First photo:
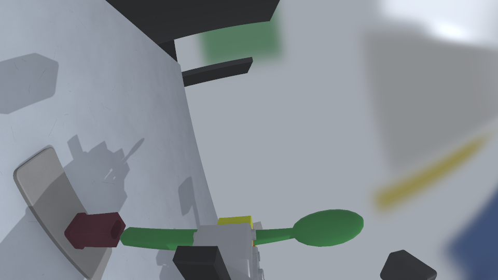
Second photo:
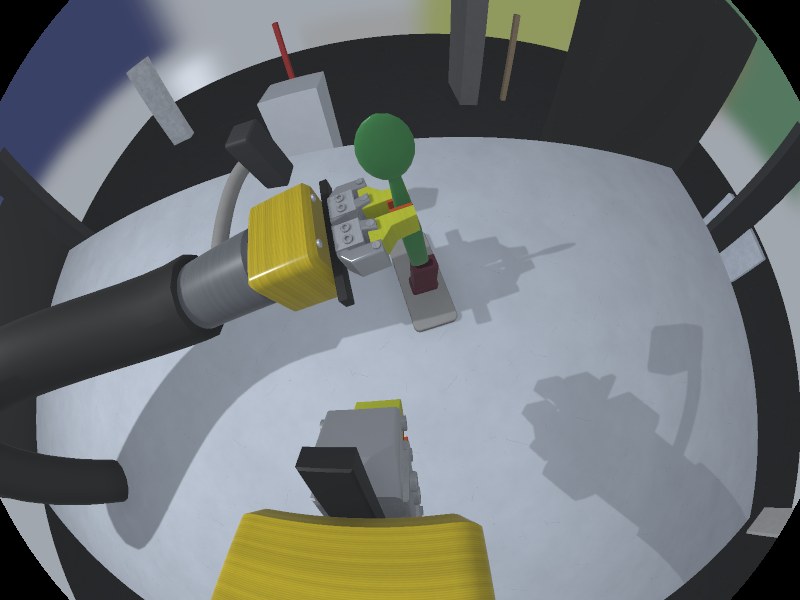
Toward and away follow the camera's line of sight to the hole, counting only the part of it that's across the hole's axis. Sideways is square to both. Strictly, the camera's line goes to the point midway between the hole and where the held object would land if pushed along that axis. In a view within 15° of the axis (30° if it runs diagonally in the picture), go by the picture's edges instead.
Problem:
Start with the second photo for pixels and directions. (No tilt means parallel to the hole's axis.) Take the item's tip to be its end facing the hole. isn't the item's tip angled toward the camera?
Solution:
no

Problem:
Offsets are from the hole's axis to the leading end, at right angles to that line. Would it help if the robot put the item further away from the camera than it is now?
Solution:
Yes

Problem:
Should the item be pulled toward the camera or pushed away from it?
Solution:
pushed

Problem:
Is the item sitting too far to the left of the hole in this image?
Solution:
Yes

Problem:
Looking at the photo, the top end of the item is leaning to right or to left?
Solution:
left
